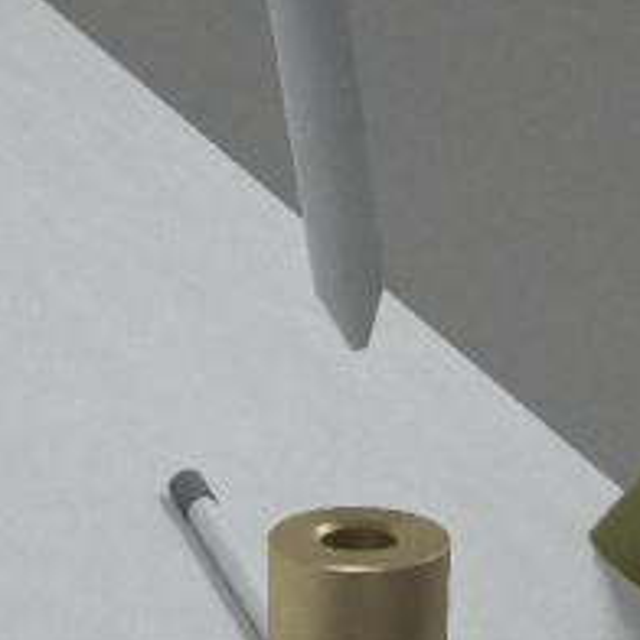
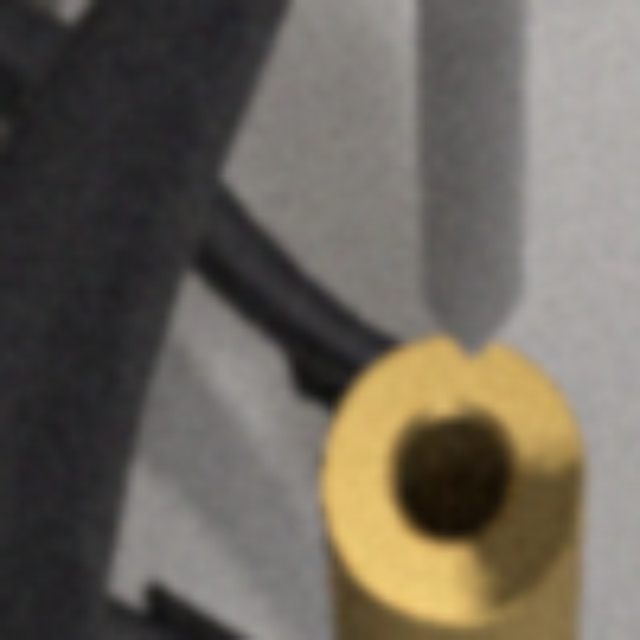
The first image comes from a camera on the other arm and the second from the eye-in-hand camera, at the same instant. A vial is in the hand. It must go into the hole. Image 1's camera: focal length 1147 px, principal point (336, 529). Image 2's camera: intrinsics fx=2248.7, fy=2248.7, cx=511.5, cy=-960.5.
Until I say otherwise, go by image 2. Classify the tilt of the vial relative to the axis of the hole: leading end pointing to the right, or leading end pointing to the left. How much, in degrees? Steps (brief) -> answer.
Leading end at (472, 345)
30 mm back along its center line: (473, 68)
If it were straight, that would be at (470, 134)
The difference has a component of 3.8 px to the right
At about 13.96 px/mm, that's 3.8 / 13.96 = 0.3 mm
Its rear end leans asin(0.3 / 30) = 1° that way, so its leading end points to the left
So: Left, 1°
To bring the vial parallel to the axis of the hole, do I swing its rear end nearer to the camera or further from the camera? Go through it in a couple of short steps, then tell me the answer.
If it were straight, the vial would be seen about 25° from end-on
It's seen about 35° from end-on
Its rear end leans 35 - 25 = 10° further from the camera, so its leading end points nearer to the camera
So: Nearer
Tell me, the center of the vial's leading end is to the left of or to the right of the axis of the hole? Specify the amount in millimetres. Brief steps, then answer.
Leading end at (472, 345), hole at (453, 472)
Gap along the axis ≈ 22.7 mm
Pushed straight in, it lands at (473, 480)
Its miss has a component of 20.1 px to the right
Scale that way ≈ 11.91 px/mm
Offset = 20.1 / 11.91 = 1.7 mm
So: Right, 1.7 mm
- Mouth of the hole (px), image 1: (358, 534)
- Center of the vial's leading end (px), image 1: (359, 347)
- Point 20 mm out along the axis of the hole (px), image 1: (361, 374)
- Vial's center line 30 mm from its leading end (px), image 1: (319, 77)
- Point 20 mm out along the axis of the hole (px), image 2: (451, 355)
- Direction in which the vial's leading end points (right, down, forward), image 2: [-0.01, 0.91, 0.41]
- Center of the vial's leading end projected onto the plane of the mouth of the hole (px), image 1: (356, 529)
